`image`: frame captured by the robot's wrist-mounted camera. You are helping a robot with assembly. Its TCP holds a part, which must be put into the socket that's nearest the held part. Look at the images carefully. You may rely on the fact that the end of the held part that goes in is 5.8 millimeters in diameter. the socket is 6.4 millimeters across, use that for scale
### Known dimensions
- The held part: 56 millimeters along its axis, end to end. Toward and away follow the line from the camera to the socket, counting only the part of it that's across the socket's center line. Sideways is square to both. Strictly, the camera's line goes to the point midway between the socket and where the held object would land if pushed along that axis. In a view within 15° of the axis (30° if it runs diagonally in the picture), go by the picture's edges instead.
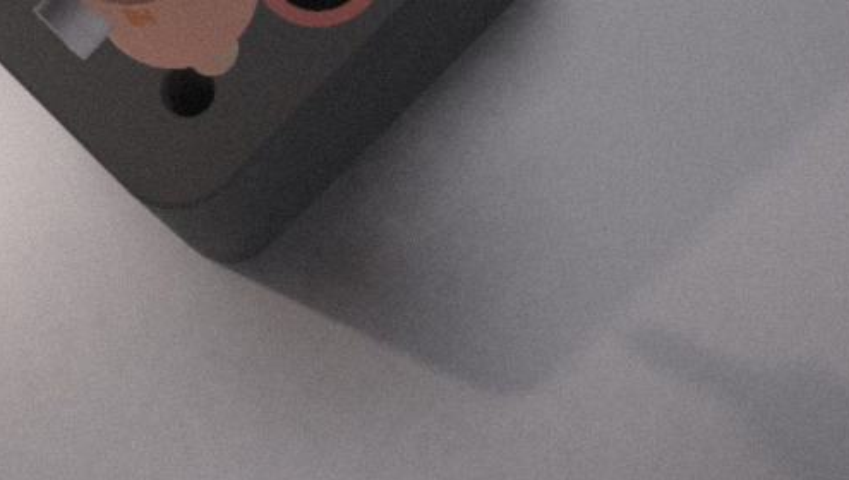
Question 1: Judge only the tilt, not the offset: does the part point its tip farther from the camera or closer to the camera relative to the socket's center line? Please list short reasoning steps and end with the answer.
If it were straight, the part would be seen about 28° from end-on
It's seen about 26° from end-on
Its rear end leans 28 - 26 = 2° closer to the camera, so its tip points farther from the camera
Answer: farther
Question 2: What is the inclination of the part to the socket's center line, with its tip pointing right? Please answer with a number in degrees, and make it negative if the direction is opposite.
1
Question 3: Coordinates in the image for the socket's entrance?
(188, 90)
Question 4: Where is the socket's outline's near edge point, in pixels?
(201, 112)
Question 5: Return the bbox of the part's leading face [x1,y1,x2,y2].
[187, 24, 238, 76]
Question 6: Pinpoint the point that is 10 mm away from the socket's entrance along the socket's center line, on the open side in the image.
(164, 51)
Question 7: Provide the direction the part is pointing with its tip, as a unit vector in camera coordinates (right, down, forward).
[0.06, 0.00, 1.00]
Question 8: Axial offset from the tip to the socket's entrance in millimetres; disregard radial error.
8.7 mm
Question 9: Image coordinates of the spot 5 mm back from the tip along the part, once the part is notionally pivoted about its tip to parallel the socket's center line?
(201, 28)
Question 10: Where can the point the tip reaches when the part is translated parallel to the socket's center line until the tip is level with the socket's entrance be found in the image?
(229, 84)
